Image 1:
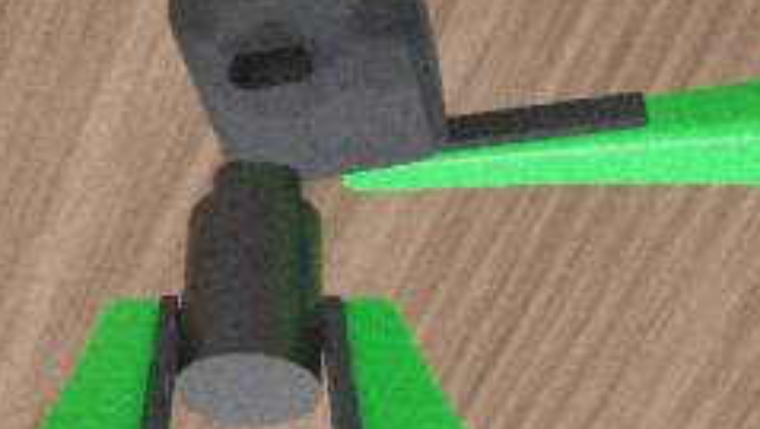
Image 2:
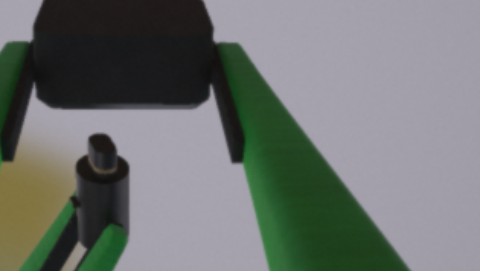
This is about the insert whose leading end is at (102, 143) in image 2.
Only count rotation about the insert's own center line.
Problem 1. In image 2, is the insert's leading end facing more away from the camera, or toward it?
toward
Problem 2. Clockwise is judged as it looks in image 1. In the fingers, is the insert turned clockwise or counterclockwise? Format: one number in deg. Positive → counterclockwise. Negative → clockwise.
-3.6
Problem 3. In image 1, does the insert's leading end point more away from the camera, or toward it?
away
